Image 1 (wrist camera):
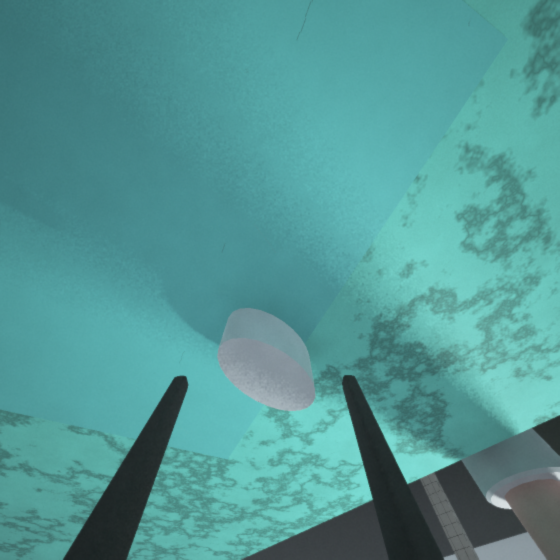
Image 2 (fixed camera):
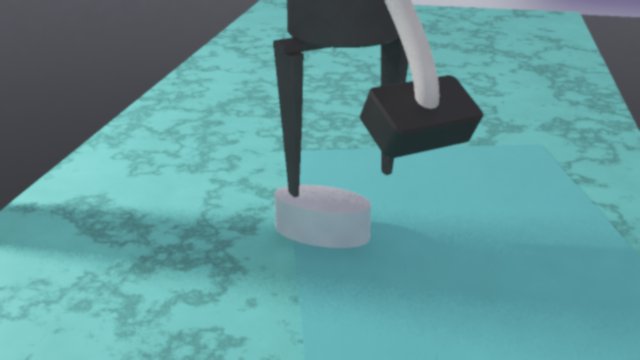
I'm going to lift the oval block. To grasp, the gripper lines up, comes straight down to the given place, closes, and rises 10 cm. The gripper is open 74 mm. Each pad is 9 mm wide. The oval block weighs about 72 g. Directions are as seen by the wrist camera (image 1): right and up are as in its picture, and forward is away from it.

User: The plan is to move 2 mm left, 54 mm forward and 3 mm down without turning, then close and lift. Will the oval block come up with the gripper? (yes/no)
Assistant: yes
